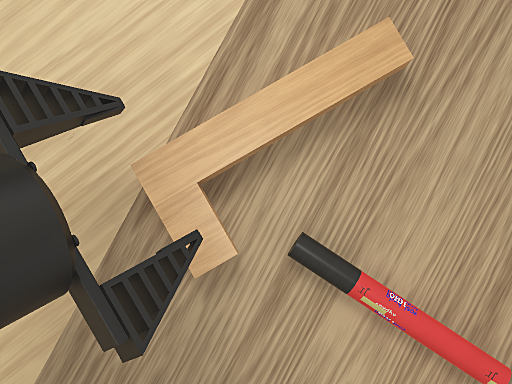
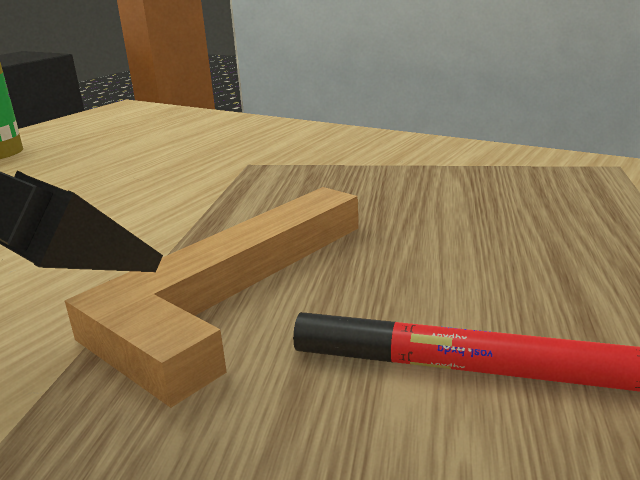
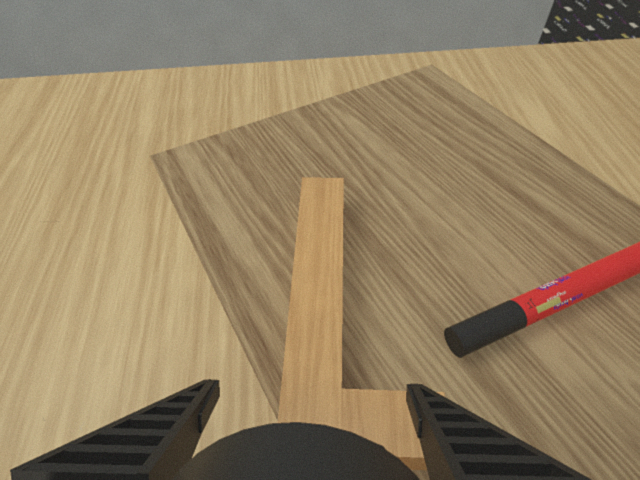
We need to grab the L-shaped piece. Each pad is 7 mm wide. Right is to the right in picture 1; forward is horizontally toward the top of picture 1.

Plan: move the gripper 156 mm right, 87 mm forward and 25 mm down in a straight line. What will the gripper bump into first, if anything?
Nothing
